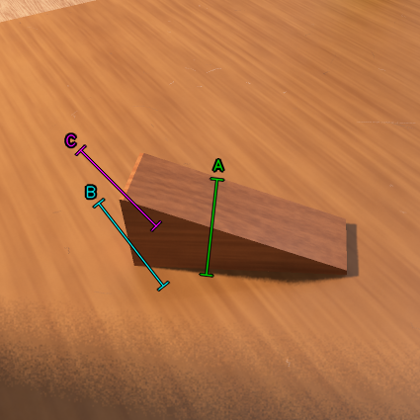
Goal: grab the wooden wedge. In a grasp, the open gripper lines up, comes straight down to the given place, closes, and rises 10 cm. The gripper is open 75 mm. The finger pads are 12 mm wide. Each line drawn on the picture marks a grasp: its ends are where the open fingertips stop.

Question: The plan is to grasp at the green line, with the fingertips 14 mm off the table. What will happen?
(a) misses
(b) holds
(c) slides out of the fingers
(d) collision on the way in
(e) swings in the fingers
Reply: b
